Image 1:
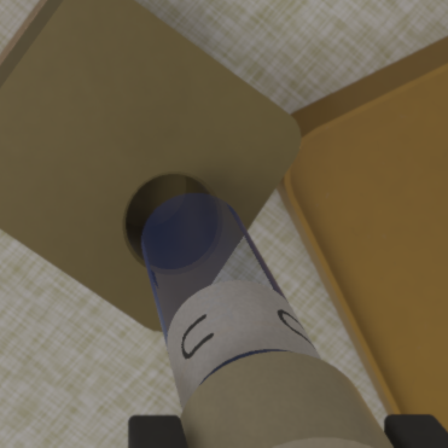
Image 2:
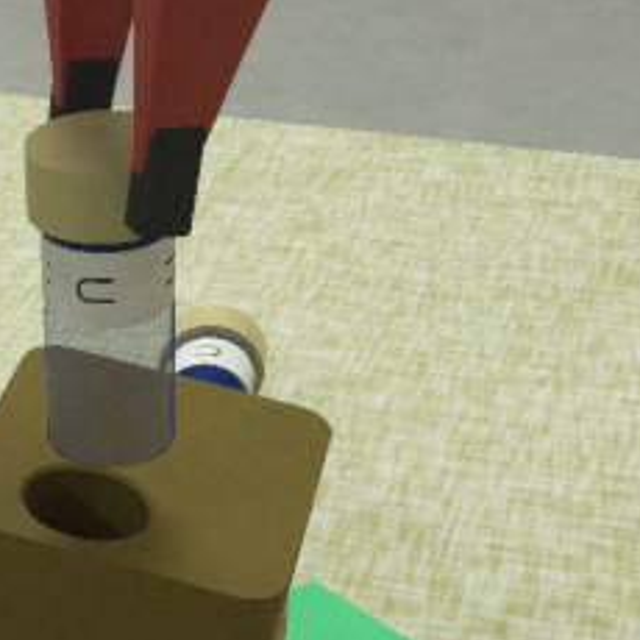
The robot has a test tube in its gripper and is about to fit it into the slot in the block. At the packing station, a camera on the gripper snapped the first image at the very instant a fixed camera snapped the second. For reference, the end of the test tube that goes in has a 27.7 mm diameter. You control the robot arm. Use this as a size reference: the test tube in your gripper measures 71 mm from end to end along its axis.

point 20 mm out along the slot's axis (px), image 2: [102, 425]
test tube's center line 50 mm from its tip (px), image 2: [107, 233]
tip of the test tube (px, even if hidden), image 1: [192, 238]
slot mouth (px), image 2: [86, 500]
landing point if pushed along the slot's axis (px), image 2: [98, 500]
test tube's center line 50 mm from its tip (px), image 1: [260, 406]
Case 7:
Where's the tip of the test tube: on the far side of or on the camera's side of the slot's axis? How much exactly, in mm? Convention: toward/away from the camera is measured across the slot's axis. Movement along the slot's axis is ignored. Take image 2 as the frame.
far side, 1 mm
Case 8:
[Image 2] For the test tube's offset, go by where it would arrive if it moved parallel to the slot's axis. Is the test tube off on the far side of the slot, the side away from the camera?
Yes
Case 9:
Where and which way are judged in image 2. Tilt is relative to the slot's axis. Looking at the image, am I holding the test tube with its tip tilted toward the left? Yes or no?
No
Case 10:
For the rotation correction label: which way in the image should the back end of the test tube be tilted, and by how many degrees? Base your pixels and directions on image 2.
Right, 11°
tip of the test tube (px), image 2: [111, 438]
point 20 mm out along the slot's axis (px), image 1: [196, 254]
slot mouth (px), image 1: [173, 223]
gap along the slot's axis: 17 mm
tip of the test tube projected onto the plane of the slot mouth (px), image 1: [173, 213]
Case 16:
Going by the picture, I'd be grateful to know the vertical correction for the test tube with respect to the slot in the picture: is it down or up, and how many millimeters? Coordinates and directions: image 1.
Down, 3 mm
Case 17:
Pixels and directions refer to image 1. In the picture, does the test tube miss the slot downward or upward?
It misses upward in the picture.
